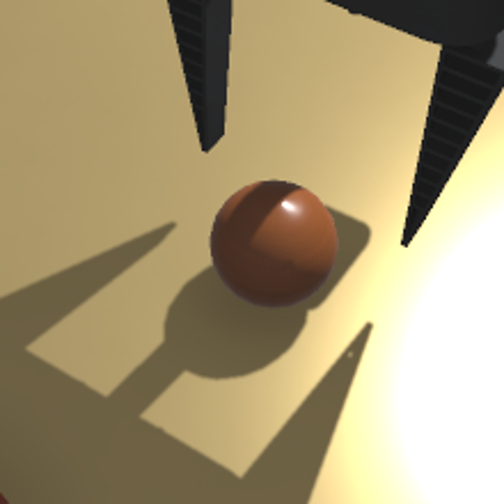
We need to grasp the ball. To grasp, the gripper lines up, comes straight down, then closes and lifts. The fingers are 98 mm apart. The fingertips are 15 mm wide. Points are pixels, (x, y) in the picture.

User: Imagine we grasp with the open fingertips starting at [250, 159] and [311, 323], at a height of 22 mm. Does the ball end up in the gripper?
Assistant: Yes.
